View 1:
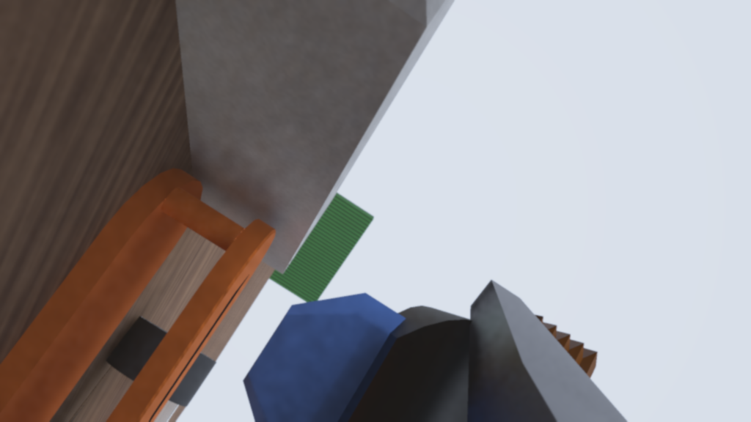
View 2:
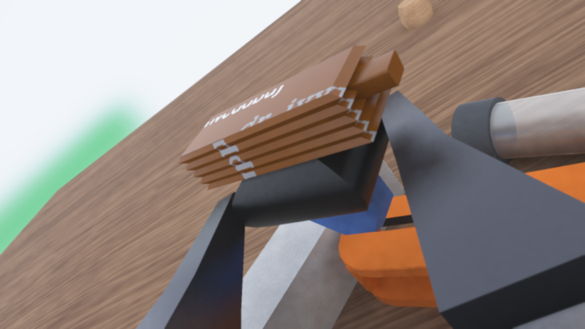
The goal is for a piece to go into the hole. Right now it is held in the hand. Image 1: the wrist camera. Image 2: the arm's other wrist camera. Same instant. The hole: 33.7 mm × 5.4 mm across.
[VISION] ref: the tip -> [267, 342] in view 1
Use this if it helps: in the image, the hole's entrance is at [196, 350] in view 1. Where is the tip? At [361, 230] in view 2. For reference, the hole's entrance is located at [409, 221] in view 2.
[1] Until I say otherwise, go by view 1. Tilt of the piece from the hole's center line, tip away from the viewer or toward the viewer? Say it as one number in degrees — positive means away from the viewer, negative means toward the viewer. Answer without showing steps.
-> 0
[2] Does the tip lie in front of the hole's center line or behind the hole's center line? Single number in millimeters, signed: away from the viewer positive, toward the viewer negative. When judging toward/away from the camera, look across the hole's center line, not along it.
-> -12
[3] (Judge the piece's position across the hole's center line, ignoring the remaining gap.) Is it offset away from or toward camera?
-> Toward
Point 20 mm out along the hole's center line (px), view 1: [286, 404]
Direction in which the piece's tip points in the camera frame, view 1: [-0.83, -0.55, -0.08]
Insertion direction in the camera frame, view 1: [-0.83, -0.55, -0.08]
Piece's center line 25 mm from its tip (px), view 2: [314, 176]
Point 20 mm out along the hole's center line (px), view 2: [378, 179]
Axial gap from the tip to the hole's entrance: 10 mm
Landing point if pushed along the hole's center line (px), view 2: [377, 249]
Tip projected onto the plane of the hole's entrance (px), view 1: [217, 312]
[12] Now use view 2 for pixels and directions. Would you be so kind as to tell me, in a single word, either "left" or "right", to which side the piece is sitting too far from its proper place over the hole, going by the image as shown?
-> left
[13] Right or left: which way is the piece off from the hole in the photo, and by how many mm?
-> Left, 14 mm
